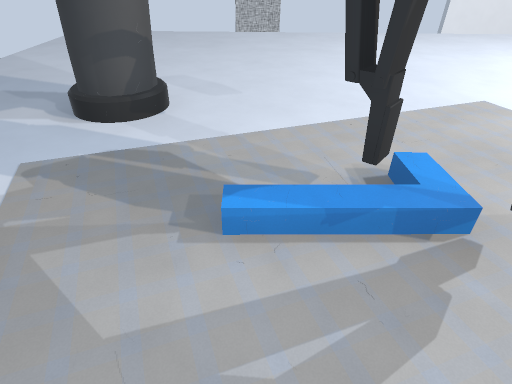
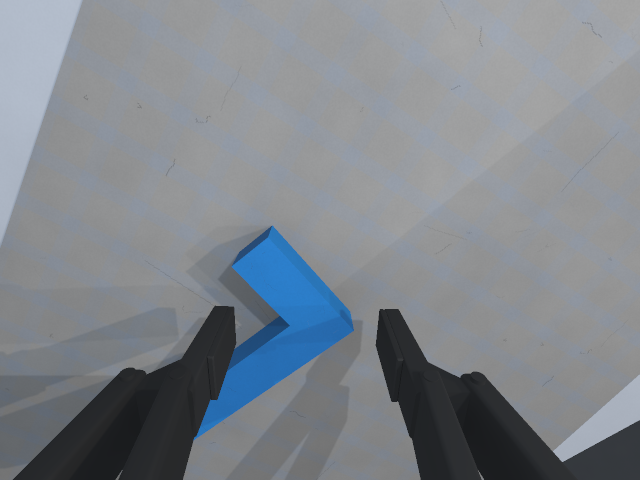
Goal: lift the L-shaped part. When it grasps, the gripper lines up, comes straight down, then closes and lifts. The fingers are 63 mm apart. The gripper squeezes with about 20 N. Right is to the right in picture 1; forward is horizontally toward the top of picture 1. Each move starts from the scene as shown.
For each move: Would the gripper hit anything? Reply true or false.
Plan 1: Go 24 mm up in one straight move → false
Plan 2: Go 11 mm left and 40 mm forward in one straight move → false
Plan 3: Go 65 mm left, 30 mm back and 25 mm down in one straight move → true
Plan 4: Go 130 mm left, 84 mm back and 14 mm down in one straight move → true
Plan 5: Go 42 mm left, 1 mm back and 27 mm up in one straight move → false
